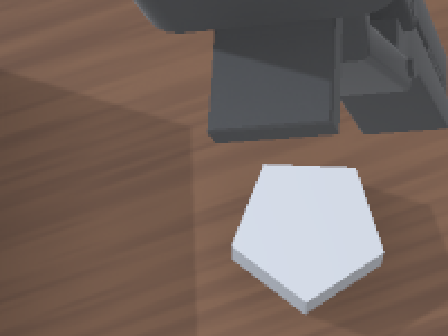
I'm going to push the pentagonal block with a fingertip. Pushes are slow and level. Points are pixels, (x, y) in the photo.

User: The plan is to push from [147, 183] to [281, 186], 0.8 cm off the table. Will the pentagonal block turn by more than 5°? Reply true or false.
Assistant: true
